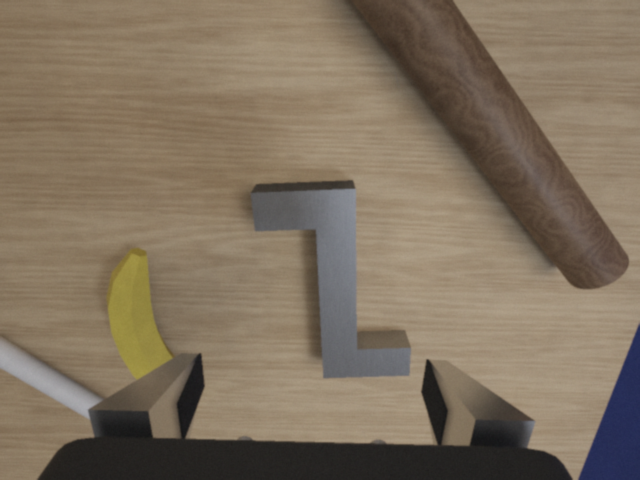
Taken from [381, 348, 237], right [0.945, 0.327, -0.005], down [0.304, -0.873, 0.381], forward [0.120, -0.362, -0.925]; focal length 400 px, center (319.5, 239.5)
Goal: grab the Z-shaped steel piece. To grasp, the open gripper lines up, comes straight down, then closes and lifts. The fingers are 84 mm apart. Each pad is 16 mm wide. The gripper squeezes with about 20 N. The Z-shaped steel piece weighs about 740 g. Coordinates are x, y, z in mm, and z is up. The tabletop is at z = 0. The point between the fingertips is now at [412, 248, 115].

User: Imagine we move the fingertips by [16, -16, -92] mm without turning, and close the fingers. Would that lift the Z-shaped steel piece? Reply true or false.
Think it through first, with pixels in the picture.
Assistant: Open fingertips: [264, 293] and [401, 297]
Their height above the table: 23 mm
Way in: clear.
Between the pads: nothing. They close 3 mm short of it.
Answer: false

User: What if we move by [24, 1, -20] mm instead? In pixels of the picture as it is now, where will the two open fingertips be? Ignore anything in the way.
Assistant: [270, 350] and [463, 356]

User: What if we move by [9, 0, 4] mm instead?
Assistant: [223, 383] and [447, 389]

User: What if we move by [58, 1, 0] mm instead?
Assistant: [346, 405] and [557, 410]
